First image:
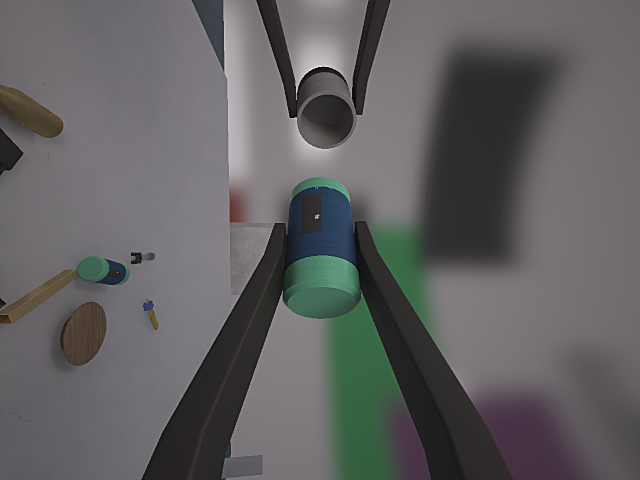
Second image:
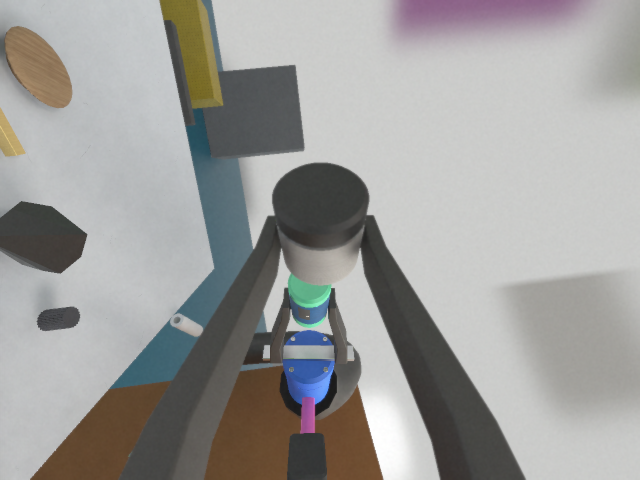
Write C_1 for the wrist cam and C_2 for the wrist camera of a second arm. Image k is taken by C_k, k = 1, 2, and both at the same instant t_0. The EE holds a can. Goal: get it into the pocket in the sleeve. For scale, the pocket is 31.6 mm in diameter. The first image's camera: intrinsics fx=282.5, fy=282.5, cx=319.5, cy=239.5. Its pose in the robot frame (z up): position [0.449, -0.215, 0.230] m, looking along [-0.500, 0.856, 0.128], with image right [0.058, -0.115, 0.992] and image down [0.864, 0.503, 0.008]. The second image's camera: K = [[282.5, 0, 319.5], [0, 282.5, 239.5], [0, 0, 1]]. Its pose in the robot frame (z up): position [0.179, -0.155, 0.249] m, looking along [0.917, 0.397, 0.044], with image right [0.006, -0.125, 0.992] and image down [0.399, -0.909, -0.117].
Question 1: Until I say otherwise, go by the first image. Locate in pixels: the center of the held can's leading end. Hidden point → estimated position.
[319, 198]
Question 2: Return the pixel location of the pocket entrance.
[326, 122]
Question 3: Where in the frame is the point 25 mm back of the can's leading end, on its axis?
[320, 236]
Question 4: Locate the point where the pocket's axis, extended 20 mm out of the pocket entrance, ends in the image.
[329, 139]
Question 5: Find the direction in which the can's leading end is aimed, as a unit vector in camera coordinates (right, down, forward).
[-0.01, -0.77, 0.64]
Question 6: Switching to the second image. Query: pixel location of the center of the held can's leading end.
[309, 281]
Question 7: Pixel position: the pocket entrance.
[320, 251]
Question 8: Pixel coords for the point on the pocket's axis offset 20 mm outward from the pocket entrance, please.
[320, 271]
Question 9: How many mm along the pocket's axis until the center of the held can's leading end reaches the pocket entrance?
55.1 mm
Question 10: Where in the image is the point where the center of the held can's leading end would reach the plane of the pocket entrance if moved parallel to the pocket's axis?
[305, 232]
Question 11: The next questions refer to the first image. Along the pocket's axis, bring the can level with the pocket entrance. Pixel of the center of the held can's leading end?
[315, 140]
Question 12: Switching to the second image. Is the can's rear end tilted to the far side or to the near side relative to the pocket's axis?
Far side
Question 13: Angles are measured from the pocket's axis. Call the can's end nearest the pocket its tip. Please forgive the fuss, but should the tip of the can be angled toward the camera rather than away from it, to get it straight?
No
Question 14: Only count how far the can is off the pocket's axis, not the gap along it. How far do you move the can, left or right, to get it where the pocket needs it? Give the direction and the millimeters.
6.8 mm right
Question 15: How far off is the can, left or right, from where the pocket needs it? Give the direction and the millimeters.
6.8 mm left
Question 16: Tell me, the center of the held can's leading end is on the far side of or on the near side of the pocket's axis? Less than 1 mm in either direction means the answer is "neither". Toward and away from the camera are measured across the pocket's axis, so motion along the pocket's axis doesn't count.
Far side
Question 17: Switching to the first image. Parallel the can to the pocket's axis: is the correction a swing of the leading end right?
No
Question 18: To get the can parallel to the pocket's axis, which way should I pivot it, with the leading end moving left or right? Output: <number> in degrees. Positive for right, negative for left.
-2.4
